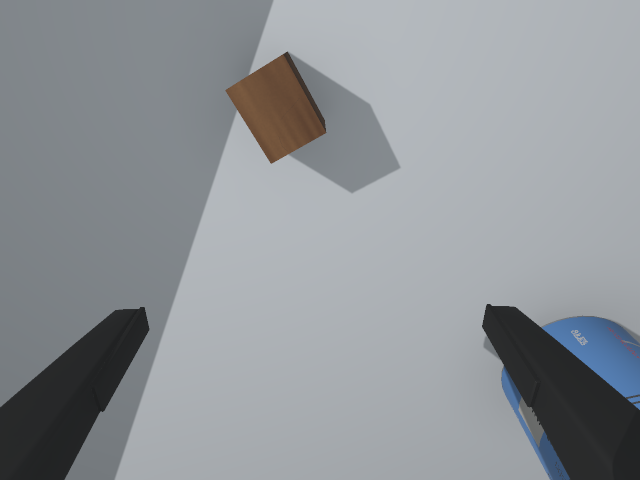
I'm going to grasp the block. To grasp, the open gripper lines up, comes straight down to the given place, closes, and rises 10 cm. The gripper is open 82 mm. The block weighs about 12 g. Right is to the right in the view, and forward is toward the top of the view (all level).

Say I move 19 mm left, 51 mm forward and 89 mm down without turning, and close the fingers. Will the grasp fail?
Yes

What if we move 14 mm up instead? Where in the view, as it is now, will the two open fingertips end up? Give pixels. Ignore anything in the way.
(123, 358) and (507, 355)

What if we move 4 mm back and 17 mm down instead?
(170, 293) and (460, 291)

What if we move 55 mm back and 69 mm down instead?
(224, 325) and (407, 323)

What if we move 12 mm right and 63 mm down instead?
(238, 217) and (455, 215)

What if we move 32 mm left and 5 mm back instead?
(22, 334) and (353, 331)

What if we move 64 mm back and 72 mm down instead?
(227, 336) and (404, 335)
